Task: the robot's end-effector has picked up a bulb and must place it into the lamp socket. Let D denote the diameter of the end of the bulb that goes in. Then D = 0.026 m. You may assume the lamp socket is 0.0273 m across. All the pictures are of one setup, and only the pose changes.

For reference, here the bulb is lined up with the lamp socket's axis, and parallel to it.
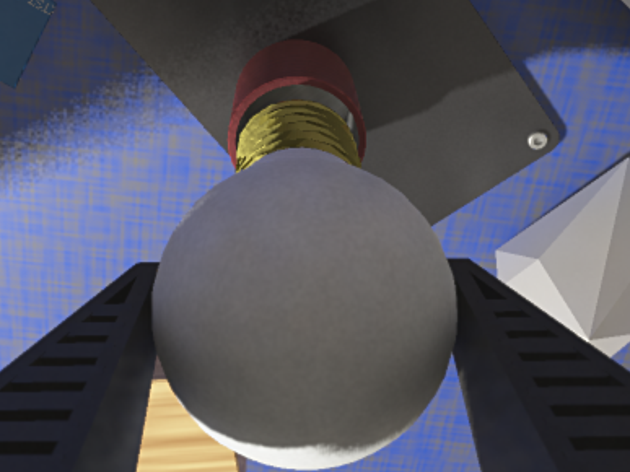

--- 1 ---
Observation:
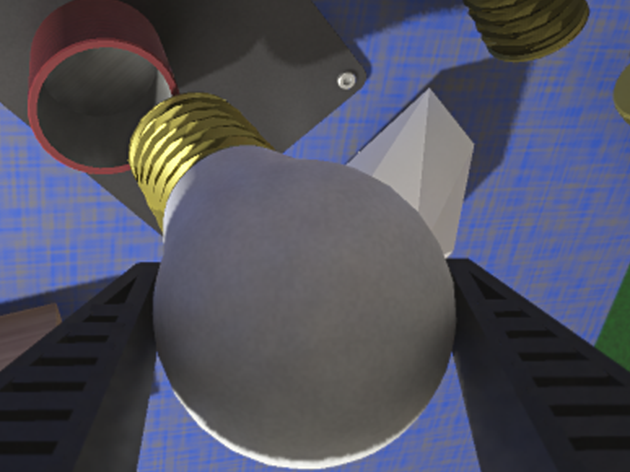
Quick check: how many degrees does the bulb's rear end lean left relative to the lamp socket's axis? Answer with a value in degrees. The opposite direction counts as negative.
-9
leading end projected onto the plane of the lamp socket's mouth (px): (182, 131)

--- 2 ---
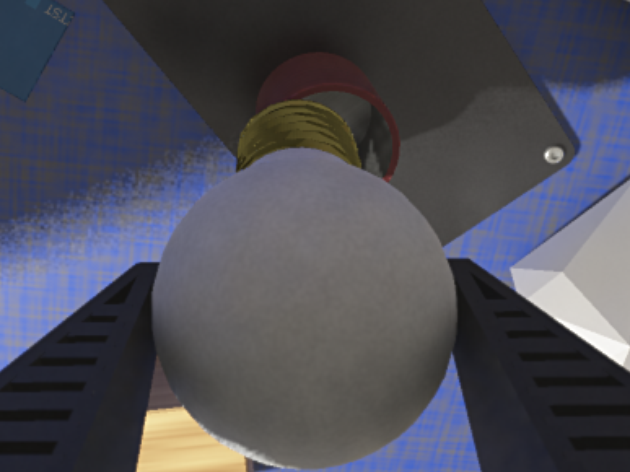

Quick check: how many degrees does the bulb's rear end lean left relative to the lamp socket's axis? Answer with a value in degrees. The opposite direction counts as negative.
5
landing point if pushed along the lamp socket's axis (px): (296, 150)

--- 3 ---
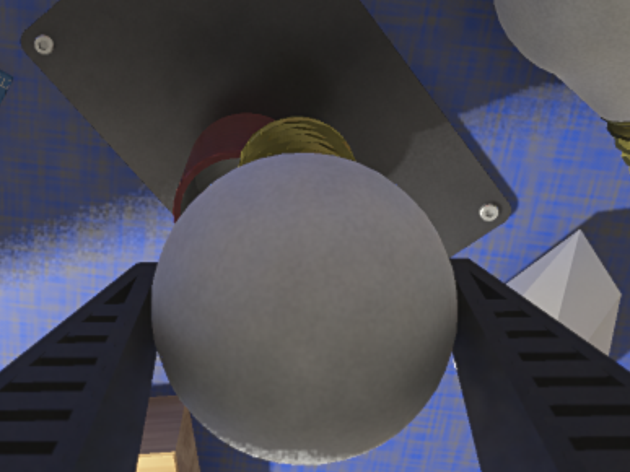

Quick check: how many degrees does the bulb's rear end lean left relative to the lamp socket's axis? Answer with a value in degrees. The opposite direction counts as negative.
0
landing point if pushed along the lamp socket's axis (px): (297, 170)

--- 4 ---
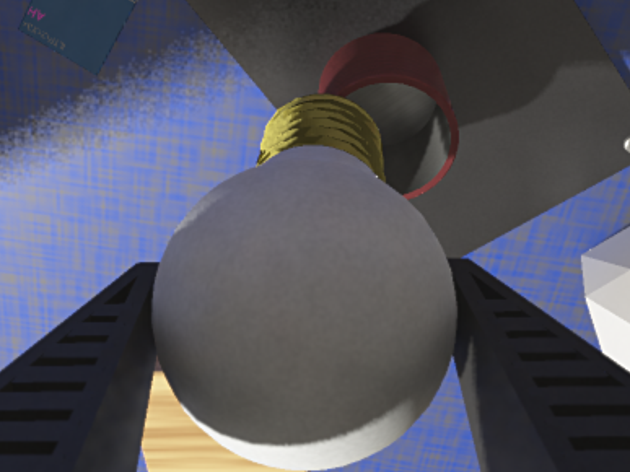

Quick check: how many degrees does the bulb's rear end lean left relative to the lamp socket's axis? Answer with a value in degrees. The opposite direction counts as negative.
1
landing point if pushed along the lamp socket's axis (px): (323, 142)

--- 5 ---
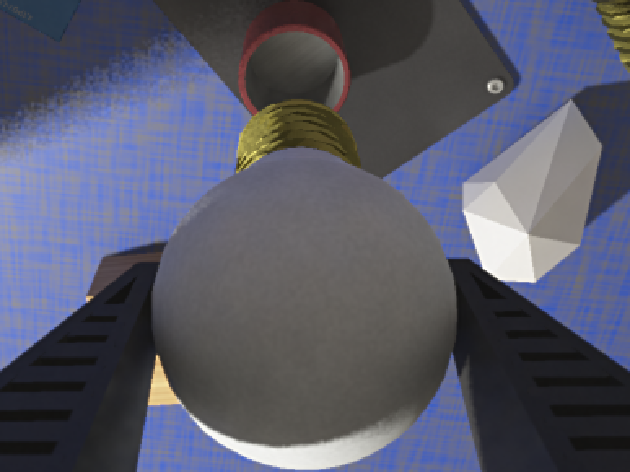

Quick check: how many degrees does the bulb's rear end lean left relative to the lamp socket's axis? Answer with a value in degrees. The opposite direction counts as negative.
0
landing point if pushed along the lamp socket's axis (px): (294, 80)
